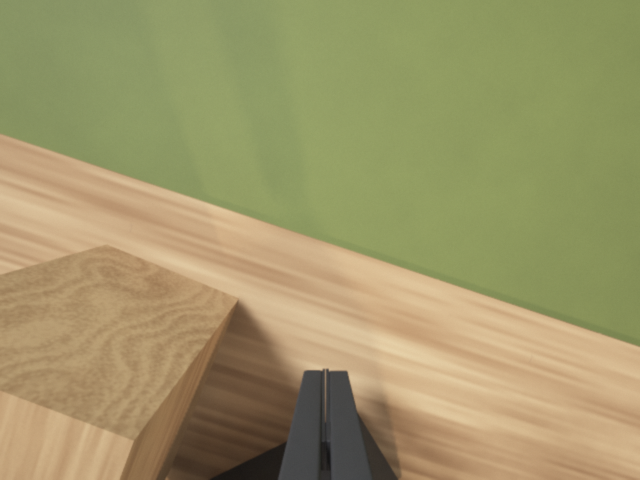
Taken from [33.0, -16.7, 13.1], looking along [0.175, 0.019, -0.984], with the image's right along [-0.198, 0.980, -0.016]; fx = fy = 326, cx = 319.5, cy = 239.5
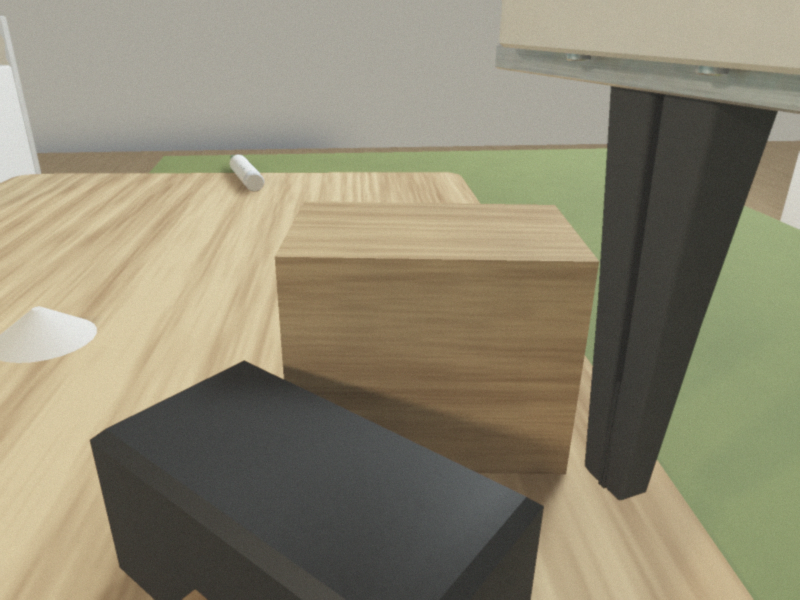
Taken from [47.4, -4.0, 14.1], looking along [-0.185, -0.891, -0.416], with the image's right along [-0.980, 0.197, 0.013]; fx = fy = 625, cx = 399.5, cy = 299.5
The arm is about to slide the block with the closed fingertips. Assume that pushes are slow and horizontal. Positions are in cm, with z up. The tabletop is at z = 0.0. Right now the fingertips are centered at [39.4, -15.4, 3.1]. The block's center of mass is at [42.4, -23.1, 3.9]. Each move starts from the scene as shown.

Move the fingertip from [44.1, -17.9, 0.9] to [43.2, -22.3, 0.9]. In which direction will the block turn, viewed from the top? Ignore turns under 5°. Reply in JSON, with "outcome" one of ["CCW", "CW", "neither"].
{"outcome": "CW"}

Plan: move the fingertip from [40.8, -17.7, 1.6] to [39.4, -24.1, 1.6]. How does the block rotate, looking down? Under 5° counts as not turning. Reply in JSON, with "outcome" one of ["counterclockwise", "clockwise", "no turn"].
{"outcome": "counterclockwise"}

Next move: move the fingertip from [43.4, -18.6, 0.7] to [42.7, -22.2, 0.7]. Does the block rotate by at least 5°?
No.

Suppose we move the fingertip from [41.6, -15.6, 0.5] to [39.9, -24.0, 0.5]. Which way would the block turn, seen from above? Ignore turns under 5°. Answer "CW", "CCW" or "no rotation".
CCW

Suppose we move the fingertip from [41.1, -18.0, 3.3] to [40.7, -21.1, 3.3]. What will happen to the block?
It slides, and turns counterclockwise by about 20° (seen from above).

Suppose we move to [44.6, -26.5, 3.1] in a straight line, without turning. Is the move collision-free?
No

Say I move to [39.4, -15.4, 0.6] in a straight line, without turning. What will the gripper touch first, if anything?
Nothing

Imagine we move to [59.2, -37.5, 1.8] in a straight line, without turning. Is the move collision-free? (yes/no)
no

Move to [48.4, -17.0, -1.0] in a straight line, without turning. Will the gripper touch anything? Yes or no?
Yes
